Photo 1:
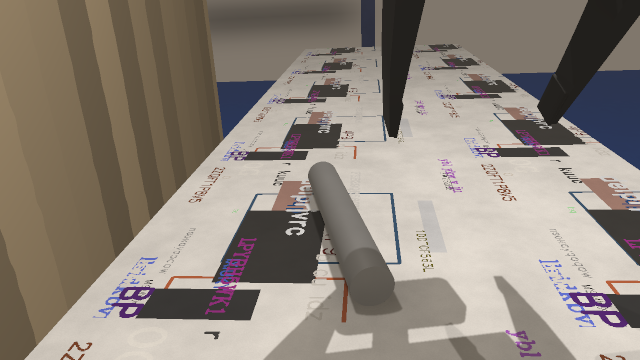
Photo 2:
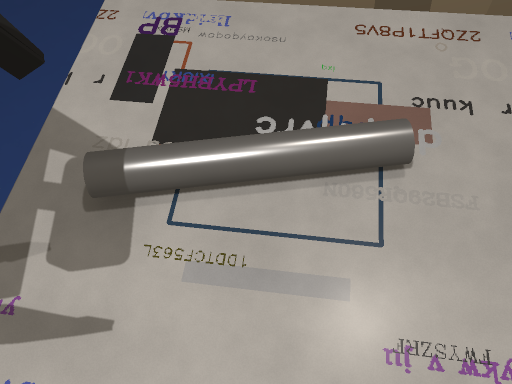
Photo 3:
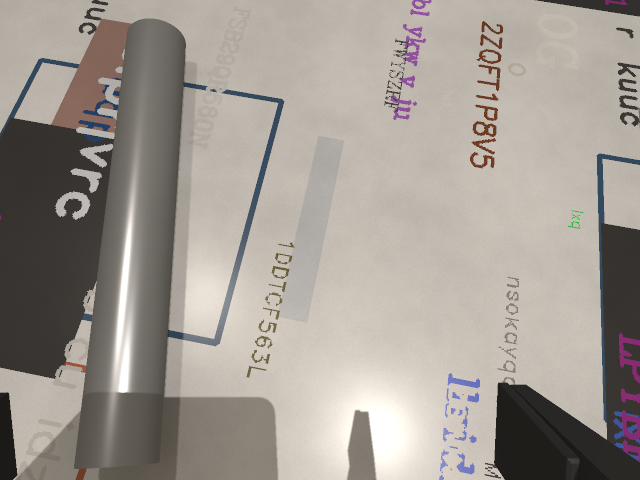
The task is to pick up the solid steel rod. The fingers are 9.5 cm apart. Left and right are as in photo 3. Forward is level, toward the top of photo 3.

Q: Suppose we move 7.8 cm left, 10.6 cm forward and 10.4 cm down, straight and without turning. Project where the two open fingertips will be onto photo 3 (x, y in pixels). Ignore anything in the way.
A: (22, 192) and (225, 190)

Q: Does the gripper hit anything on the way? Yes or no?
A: No
